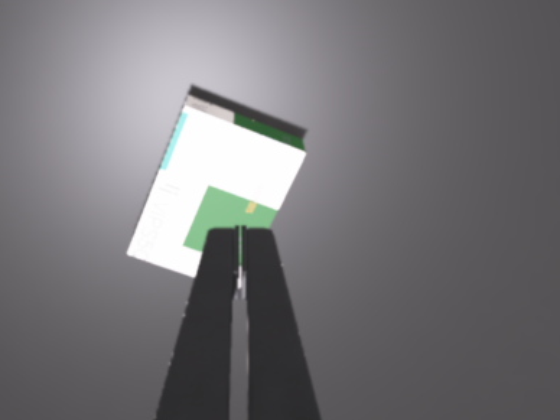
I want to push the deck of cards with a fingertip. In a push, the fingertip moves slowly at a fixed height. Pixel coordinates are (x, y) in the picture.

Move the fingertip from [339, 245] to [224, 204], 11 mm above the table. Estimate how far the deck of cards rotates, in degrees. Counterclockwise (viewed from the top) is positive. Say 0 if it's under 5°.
0

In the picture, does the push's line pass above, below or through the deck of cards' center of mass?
Through it

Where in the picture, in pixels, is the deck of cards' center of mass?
[214, 197]

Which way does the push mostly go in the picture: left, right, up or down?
left
